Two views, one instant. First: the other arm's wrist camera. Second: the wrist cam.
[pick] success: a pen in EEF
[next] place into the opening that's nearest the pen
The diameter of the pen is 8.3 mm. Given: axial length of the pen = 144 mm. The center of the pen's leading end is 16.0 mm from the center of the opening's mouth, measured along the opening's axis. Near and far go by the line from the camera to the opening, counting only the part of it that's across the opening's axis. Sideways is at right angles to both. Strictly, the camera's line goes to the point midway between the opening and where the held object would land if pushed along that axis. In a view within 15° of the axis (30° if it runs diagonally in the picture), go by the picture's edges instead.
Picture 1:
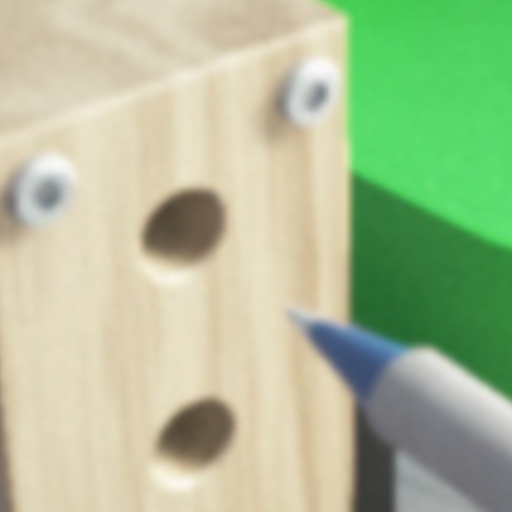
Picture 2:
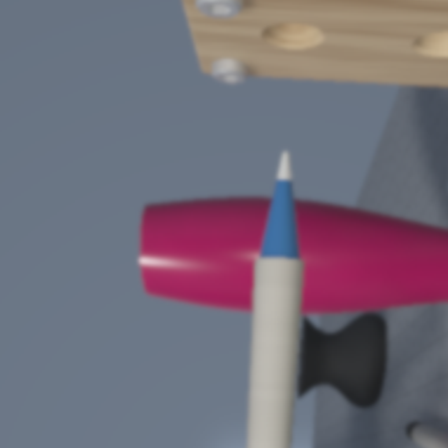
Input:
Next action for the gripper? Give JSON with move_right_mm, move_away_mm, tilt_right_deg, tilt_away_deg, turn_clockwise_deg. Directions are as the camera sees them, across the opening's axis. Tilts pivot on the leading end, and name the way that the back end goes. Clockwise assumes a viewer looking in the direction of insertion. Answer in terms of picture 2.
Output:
{"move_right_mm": 0.1, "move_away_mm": -0.1, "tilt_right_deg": 0, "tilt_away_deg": 0, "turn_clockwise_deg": 0}
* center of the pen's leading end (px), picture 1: [288, 310]
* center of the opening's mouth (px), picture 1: [183, 234]
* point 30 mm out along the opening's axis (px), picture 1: [390, 383]
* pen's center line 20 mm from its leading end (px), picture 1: [435, 414]
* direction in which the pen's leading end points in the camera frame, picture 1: [-0.68, -0.43, 0.59]
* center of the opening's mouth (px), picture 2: [292, 36]
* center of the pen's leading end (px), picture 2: [285, 153]
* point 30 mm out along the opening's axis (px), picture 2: [280, 246]
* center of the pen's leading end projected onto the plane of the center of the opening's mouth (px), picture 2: [292, 36]
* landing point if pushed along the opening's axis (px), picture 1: [182, 234]
